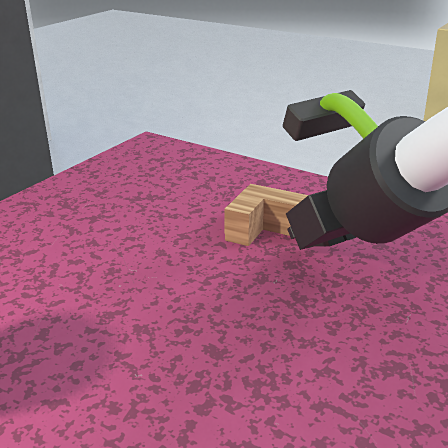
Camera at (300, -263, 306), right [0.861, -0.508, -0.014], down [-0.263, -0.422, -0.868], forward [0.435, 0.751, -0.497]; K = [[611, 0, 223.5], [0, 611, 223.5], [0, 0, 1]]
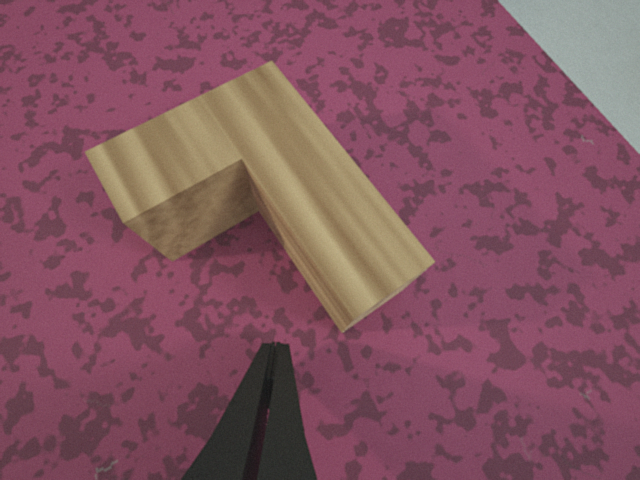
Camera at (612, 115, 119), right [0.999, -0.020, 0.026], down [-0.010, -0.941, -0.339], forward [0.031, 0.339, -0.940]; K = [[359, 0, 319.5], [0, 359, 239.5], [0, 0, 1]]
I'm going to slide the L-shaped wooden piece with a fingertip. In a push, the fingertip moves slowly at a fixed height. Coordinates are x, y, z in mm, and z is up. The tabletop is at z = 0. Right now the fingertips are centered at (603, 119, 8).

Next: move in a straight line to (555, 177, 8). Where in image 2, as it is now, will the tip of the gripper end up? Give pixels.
(141, 182)

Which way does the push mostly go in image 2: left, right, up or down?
up

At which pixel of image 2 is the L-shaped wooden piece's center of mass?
(269, 196)

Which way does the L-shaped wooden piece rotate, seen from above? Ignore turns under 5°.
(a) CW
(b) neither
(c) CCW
a

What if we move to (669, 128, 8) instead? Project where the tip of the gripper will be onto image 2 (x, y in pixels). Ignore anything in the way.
(491, 321)

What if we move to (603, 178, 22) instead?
(276, 157)

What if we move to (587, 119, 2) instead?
(228, 357)

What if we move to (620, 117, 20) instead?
(338, 359)
